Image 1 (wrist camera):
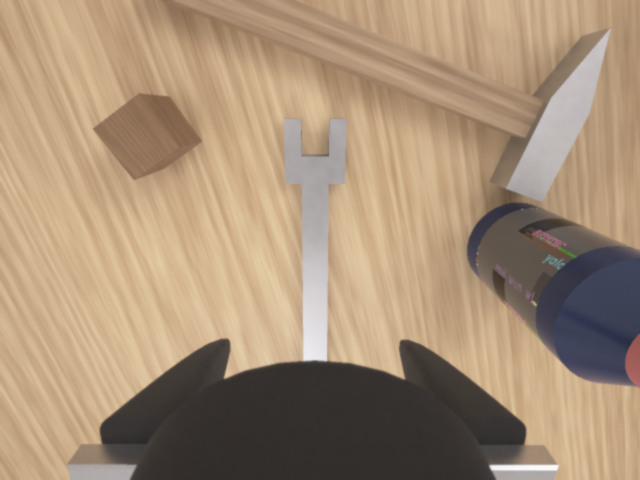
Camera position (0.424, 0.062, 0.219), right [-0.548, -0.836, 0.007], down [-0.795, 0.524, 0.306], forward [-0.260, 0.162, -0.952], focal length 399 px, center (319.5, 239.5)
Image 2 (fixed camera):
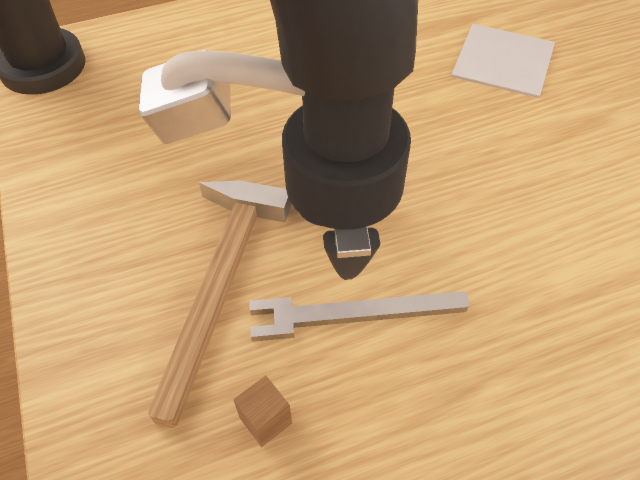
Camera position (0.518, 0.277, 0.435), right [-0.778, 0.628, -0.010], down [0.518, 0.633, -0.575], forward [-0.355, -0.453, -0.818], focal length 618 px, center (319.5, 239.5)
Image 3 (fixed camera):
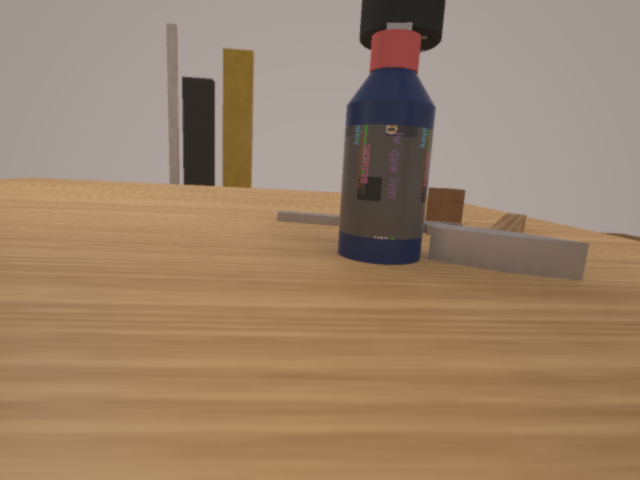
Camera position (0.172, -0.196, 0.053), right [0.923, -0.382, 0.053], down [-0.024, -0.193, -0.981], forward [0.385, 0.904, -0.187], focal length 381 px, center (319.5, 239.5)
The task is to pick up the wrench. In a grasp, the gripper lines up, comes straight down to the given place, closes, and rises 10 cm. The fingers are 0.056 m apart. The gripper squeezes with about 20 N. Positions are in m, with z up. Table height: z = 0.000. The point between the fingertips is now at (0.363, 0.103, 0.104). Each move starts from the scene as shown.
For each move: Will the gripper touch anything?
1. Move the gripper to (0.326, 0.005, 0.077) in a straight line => Yes
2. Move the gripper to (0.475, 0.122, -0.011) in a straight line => Yes
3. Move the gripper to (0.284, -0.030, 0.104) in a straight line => Yes
